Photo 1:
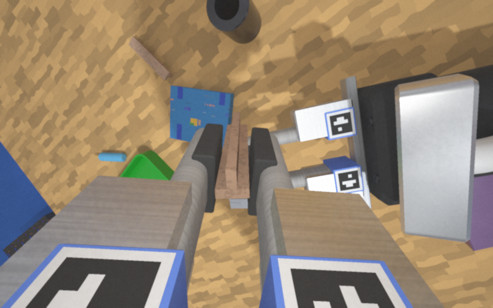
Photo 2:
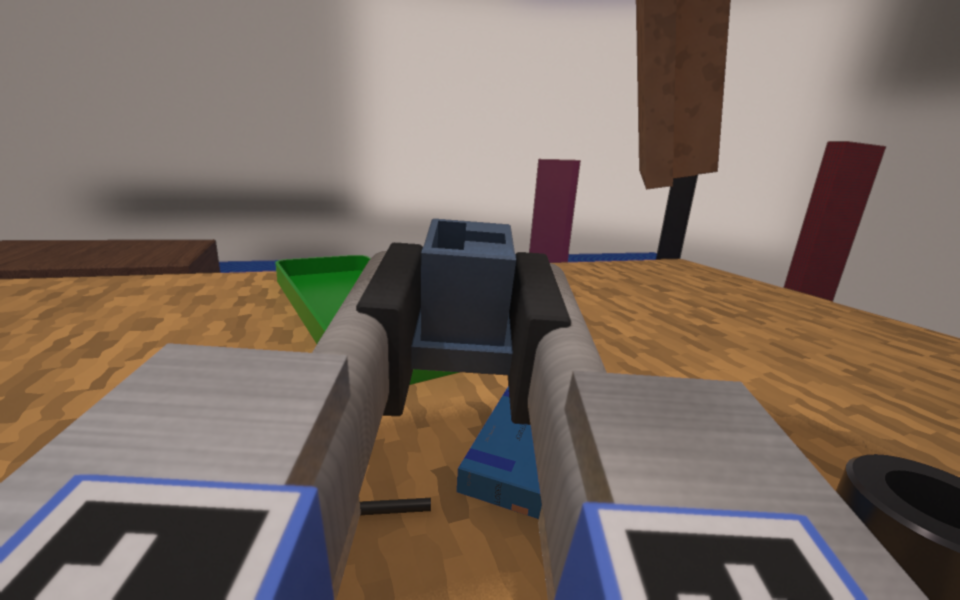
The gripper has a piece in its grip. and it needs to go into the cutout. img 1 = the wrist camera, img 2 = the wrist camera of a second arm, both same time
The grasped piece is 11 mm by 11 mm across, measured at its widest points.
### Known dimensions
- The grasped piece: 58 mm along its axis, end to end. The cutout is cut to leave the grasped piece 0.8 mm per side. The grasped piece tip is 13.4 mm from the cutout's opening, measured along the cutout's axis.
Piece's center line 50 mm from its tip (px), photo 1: (232, 170)
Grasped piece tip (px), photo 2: (677, 174)
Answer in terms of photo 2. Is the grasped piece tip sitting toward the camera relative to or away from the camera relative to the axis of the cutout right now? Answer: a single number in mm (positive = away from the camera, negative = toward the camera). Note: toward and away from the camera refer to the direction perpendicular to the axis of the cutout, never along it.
9
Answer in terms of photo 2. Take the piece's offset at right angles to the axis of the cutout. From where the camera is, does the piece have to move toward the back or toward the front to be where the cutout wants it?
front
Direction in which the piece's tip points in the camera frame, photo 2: [0.21, 0.84, 0.50]
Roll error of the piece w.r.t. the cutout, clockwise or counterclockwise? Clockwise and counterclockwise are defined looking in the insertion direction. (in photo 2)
Clockwise
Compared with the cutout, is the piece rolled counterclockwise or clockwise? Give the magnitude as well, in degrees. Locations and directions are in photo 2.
Clockwise, 12°
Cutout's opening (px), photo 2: (470, 235)
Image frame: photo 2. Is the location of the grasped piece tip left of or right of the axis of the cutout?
Right
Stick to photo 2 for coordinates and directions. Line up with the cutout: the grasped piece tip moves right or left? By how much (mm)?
Left, 32 mm
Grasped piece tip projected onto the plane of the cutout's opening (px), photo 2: (654, 248)
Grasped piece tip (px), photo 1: (237, 121)
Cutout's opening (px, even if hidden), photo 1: (252, 171)
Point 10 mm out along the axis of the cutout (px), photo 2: (474, 179)
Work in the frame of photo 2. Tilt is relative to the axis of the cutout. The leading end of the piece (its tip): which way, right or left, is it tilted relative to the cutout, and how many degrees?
Right, 16°
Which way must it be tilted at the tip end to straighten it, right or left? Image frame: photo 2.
left
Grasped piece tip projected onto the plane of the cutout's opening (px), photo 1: (239, 120)
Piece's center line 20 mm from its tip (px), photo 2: (681, 34)
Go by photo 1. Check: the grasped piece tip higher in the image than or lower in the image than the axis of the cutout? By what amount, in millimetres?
Higher, 32 mm
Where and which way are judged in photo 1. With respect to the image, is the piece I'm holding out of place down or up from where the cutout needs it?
up
